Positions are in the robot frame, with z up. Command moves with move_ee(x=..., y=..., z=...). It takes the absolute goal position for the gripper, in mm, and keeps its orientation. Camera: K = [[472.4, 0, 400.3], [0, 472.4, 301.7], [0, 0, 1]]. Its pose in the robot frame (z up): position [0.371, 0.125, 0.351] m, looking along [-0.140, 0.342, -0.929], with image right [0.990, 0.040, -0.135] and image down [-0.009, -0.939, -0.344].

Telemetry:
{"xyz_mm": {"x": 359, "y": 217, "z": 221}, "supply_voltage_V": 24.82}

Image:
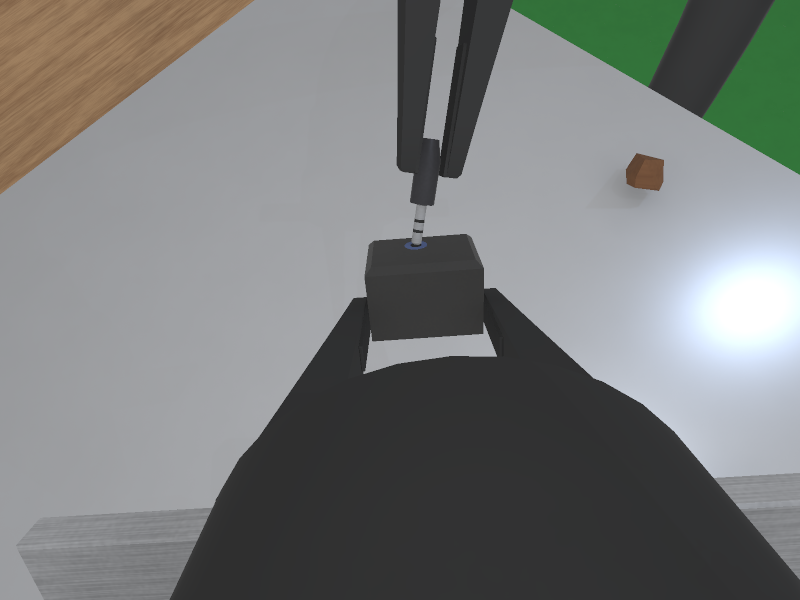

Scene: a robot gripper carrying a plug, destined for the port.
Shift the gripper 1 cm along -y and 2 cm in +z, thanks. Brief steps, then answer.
Now at {"x": 359, "y": 217, "z": 221}
Move by {"x": 0, "y": -10, "z": 20}
x: 359 + 0 = 359
y: 217 - 10 = 207
z: 221 + 20 = 241
So: move_ee(x=359, y=207, z=241)
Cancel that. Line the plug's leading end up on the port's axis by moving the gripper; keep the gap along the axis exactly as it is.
move_ee(x=359, y=217, z=221)
